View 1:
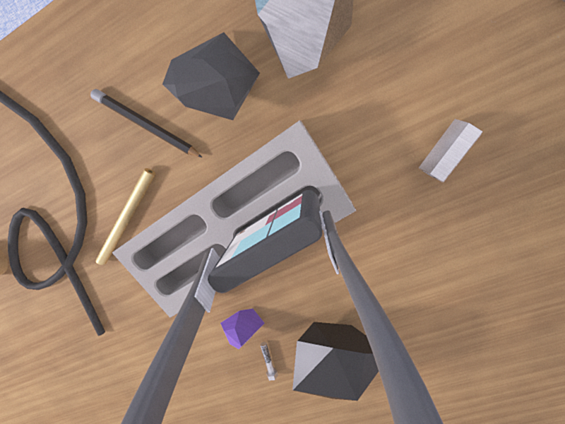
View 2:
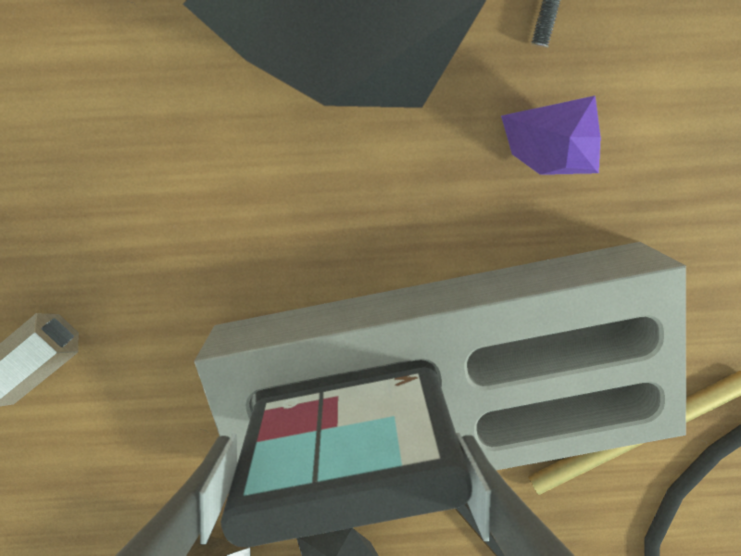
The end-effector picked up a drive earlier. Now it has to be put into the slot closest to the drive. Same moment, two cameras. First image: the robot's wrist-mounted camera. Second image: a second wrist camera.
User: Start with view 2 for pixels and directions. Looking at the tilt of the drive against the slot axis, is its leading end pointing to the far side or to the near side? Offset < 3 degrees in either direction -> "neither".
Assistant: neither

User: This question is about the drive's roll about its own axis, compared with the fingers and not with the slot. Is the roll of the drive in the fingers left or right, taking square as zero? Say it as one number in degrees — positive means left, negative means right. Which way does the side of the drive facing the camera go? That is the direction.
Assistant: 12.3

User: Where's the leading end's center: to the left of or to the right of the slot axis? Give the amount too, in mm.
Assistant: 0.8 mm right

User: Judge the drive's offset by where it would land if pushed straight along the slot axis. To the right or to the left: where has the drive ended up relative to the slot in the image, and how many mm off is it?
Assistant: To the right, 0.8 mm
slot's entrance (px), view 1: (276, 218)
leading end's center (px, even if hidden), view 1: (275, 220)
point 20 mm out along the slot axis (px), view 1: (272, 229)
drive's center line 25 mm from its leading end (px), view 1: (269, 235)
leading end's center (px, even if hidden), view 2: (346, 397)
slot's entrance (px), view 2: (343, 395)
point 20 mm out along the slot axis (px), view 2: (343, 429)
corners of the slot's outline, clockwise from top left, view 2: (244, 394), (434, 357), (441, 396), (256, 431)
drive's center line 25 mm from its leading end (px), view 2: (346, 442)
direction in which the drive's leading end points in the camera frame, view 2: [-0.04, -0.33, 0.94]
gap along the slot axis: 1.9 mm
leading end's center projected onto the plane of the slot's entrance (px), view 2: (346, 394)
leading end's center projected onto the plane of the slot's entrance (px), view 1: (275, 219)

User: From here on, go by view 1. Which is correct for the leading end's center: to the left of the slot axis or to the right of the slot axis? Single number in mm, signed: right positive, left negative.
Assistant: -0.4

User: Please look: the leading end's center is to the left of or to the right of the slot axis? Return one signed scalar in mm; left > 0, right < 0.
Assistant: 0.4
